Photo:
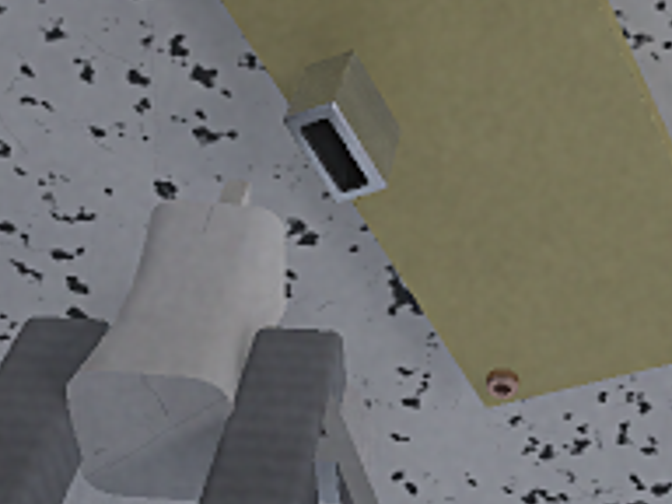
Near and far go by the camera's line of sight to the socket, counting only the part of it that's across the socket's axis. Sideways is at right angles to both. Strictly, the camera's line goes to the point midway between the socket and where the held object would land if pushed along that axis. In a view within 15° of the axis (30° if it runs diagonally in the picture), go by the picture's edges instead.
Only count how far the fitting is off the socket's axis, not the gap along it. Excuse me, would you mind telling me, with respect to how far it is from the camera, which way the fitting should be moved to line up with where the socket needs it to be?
Nearer the camera
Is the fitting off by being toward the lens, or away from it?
Away from the lens, 5.3 mm.
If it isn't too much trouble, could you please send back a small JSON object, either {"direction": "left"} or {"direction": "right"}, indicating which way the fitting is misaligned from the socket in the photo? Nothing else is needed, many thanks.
{"direction": "left"}
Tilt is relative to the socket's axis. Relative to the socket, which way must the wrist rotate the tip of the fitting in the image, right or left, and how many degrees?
Right, 3 degrees
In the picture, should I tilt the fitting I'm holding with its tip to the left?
No
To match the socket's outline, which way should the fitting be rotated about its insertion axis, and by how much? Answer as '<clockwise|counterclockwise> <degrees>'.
counterclockwise 29
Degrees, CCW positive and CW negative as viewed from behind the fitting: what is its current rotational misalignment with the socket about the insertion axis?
-29°
